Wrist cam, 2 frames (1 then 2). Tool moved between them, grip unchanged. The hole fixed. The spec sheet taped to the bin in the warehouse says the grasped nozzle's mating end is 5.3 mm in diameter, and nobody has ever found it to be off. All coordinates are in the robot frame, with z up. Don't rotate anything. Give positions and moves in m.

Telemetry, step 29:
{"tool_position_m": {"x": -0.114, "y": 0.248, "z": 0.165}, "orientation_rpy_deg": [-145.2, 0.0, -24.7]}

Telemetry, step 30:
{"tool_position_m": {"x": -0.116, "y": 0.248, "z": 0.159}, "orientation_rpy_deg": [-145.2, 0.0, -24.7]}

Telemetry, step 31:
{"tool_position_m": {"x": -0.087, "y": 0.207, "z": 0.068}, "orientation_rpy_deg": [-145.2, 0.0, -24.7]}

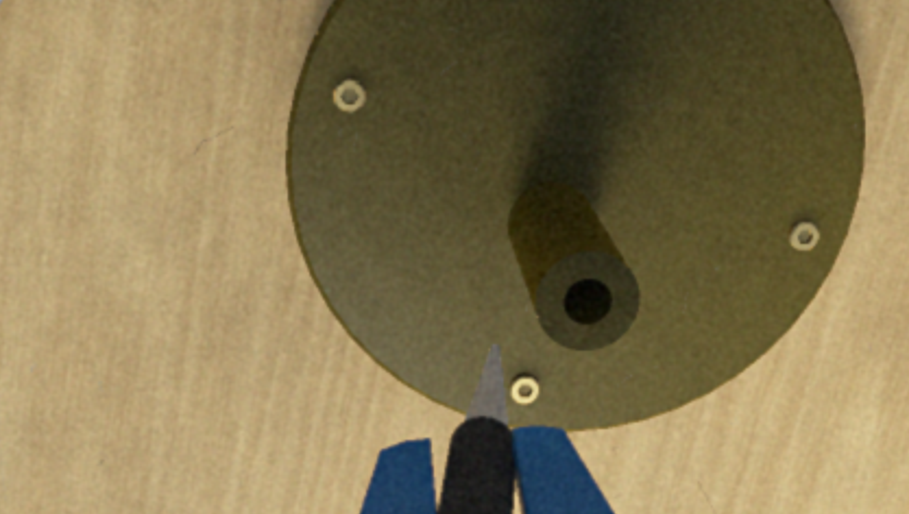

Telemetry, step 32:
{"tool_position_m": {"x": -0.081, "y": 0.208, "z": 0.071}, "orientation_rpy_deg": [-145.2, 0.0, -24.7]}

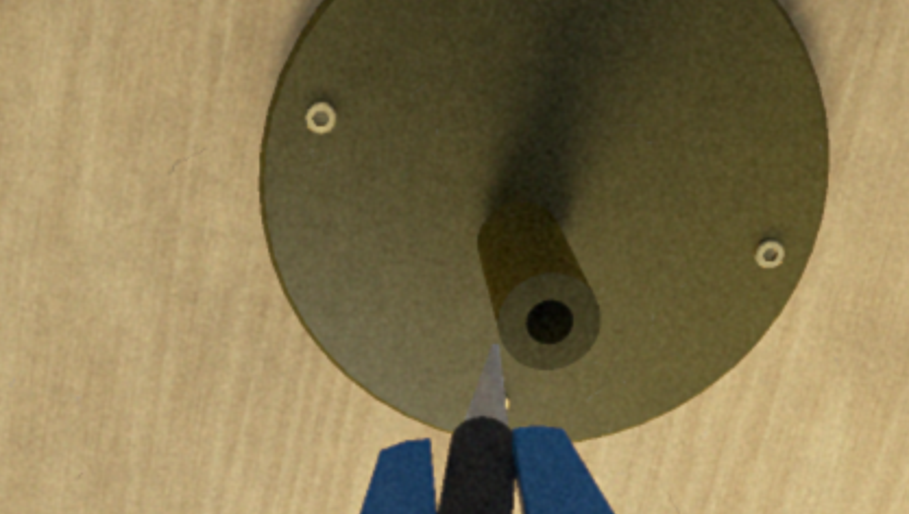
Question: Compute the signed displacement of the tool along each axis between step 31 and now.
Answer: {"x": 0.006, "y": 0.001, "z": 0.003}
